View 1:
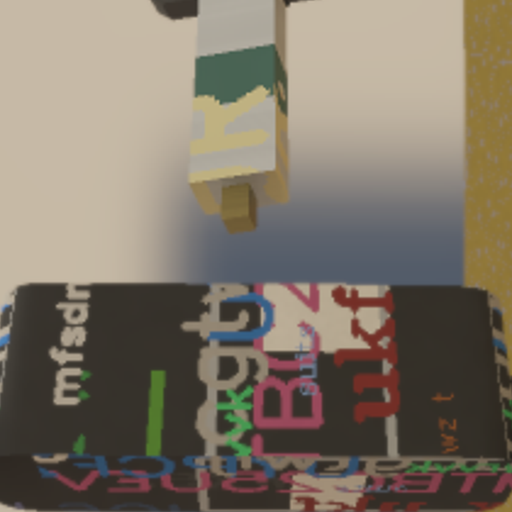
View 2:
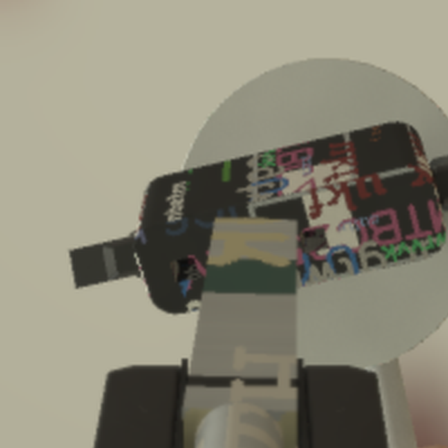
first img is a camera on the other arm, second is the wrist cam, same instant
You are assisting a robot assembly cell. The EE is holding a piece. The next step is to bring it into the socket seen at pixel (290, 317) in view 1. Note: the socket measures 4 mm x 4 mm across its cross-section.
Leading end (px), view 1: [238, 224]
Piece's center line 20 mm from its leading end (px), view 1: [241, 95]
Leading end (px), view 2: [256, 228]
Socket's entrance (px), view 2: [314, 240]
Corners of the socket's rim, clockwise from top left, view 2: [299, 232], [323, 226], [329, 248], [305, 253]
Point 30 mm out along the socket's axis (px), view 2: [324, 361]
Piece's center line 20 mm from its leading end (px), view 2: [250, 300]
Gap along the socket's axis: 17.8 mm
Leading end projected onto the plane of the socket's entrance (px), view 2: [257, 168]
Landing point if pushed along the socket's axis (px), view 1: [235, 371]
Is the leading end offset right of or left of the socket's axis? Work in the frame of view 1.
Left
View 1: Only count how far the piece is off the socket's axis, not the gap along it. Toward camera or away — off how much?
14.5 mm away from the camera.
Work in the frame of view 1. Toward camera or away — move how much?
14.5 mm toward the camera.
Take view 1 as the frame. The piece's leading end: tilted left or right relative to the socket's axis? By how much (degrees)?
0°
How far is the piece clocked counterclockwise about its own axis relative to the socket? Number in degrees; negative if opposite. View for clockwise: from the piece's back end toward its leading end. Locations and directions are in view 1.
-15
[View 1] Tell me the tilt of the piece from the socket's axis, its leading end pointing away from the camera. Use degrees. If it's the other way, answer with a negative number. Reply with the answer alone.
-6
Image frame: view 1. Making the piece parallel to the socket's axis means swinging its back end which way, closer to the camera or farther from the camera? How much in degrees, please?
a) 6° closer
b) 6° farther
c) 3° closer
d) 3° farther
a
